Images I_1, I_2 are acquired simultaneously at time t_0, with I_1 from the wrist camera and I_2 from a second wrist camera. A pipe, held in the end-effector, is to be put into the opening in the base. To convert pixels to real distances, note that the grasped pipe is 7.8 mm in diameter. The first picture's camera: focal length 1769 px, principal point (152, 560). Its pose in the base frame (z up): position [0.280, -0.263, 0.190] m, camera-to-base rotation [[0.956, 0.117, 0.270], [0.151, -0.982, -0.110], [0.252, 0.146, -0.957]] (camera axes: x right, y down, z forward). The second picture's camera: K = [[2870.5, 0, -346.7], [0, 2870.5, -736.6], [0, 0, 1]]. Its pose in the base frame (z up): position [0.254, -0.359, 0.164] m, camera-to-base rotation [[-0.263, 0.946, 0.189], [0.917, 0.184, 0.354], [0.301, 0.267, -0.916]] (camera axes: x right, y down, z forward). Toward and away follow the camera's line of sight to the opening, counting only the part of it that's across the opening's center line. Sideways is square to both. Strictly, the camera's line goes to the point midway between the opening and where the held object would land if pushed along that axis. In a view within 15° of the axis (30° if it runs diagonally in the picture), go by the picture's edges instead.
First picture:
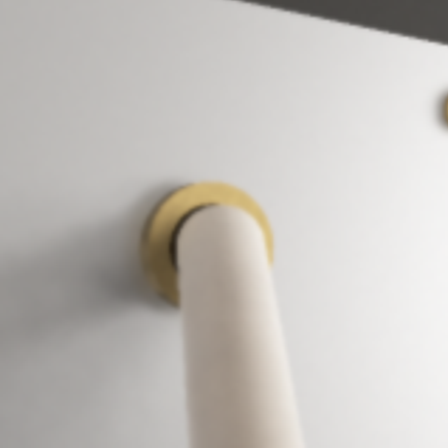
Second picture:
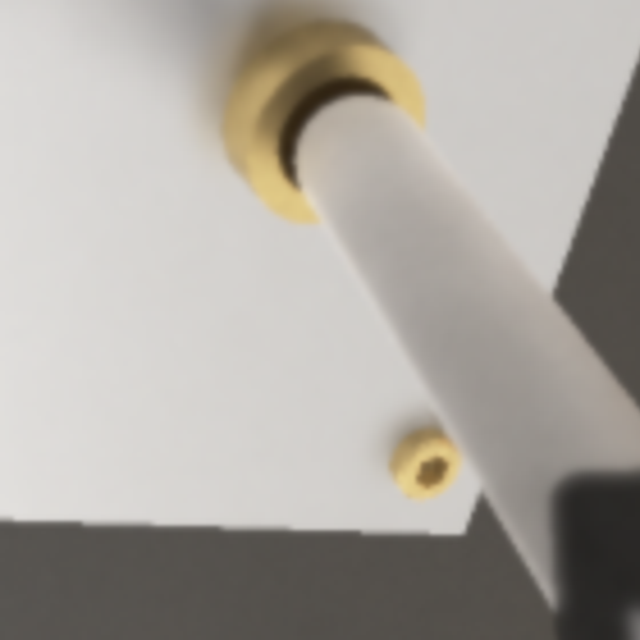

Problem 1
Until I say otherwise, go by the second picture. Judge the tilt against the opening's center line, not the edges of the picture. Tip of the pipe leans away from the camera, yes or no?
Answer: Yes
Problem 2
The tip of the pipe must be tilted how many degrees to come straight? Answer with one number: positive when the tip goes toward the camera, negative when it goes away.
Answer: +24°
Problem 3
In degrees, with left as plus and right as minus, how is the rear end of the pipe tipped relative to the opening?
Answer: +4°
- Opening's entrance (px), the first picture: (211, 248)
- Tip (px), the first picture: (220, 247)
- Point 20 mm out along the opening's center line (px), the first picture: (283, 242)
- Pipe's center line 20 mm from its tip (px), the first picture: (230, 329)
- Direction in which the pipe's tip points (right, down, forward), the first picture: [-0.01, -0.48, 0.88]
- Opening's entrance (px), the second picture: (337, 136)
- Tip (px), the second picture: (362, 162)
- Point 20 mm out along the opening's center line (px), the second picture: (533, 342)
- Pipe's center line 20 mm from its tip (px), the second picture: (448, 287)
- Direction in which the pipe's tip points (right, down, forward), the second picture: [0.03, -0.01, 1.00]
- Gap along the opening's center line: 3 mm
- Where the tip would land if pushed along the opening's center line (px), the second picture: (337, 136)
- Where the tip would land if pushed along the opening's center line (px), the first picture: (211, 247)
